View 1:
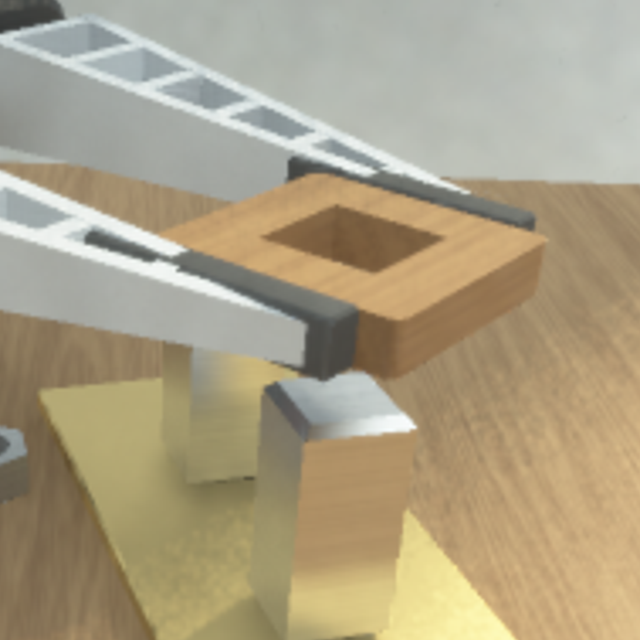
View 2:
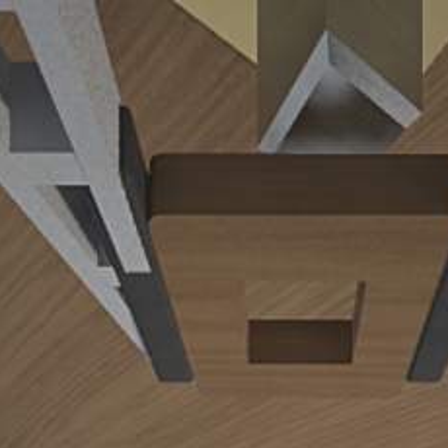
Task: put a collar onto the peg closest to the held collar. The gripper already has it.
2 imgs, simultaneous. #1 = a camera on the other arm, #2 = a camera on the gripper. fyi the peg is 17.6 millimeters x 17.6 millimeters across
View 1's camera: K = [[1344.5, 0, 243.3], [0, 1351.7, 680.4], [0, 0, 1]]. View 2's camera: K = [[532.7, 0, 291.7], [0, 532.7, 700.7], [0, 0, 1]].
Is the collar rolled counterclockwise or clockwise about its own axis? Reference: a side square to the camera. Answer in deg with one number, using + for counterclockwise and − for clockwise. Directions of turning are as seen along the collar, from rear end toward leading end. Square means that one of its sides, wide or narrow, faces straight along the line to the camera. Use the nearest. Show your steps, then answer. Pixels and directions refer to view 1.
Across its leading end, its midline runs from (236, 257) to (472, 336)
Square to the camera, that would run from (208, 282) to (490, 307)
So it's rolled about 31° clockwise
Answer: -31

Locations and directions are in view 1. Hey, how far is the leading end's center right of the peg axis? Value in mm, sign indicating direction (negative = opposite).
-0.2

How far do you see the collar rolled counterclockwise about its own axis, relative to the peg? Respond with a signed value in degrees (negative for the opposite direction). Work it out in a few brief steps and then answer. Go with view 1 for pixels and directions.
Across its leading end, its midline runs from (236, 257) to (472, 336)
Matched to the peg, that would run from (298, 244) to (407, 354)
So it's rolled about 34° counterclockwise
Answer: +34

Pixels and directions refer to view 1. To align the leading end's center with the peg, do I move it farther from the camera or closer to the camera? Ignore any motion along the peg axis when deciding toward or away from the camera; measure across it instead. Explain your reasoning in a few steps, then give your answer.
View 1: leading end at (348, 295), peg at (339, 397)
View 2: leading end at (301, 277), peg at (337, 142)
Let g be the gap along the axis, d the offset away from view 1's camera, and s the offset to the right in view 1
s ≈ -0.2 mm
In view 1 it looks 13.4 mm out along the axis: 0.9 g + 0.43 d = 13.4
In view 2 it looks -5.7 mm across the axis (right is positive): 0.9 d + 0.44 s = -5.7
Solving: g = 17.9 mm, d = -6.2 mm
Answer: Farther
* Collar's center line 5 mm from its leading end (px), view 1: (352, 258)
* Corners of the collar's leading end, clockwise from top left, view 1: (148, 296), (313, 224), (540, 294), (392, 384)
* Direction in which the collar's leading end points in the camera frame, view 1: [-0.05, 0.79, 0.61]
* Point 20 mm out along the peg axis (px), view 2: (337, 275)
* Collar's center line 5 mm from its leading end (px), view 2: (300, 309)
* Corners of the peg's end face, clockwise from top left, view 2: (328, 63), (406, 128), (344, 204), (272, 156)
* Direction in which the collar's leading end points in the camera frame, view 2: [0.00, -1.00, 0.00]
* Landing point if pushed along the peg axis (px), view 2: (300, 163)
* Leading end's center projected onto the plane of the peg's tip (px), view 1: (335, 416)

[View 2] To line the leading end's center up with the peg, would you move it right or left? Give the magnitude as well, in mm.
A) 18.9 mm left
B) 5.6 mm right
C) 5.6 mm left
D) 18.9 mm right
B

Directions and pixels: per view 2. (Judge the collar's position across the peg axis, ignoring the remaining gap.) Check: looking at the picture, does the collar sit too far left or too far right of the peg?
Too far left
